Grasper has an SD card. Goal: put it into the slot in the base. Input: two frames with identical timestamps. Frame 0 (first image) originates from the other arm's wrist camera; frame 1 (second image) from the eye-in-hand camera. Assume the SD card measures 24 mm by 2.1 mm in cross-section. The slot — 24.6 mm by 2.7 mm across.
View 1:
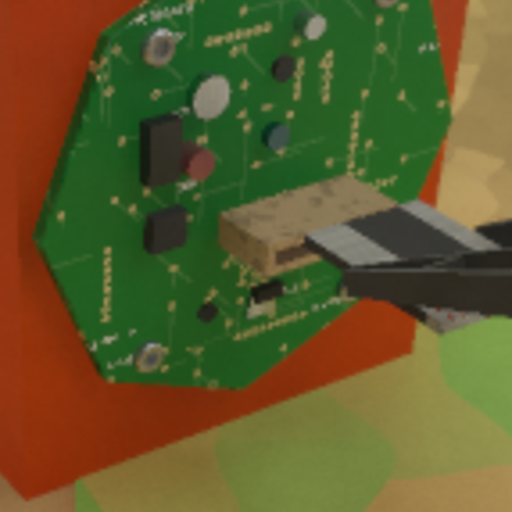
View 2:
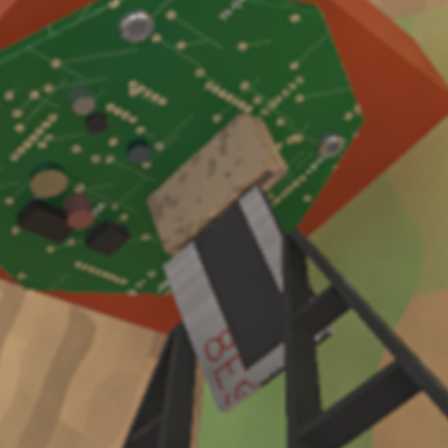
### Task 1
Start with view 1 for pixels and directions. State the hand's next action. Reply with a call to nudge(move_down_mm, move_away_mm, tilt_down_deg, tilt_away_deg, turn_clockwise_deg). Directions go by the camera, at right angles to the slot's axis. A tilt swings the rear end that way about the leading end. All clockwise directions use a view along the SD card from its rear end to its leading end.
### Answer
nudge(4.8, 4.1, 0, -1, -1)
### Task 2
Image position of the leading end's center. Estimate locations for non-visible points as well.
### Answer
[360, 221]
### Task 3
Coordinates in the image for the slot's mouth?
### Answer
[333, 240]
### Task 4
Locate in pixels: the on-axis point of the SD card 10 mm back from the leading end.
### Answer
[402, 247]
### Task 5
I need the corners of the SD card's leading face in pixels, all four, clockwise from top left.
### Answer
[303, 233], [417, 198], [415, 210], [302, 245]
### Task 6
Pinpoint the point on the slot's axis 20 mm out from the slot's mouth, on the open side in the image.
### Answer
[413, 290]
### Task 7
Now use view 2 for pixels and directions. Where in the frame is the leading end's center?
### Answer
[212, 228]
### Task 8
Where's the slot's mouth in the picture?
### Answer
[225, 212]
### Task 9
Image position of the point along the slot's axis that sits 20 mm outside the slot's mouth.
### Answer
[261, 294]
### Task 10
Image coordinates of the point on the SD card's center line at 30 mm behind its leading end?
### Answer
[271, 364]
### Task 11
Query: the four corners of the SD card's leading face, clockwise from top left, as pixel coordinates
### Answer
[163, 265], [256, 185], [263, 189], [170, 268]
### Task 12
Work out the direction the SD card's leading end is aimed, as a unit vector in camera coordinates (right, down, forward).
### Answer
[-0.36, -0.59, 0.72]
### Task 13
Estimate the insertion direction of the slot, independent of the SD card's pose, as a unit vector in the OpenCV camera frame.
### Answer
[-0.34, -0.59, 0.73]
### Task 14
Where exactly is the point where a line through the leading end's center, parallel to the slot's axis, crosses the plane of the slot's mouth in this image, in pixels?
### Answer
[201, 202]
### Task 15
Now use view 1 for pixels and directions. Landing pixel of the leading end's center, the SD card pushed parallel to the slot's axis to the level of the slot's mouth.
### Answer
[335, 206]
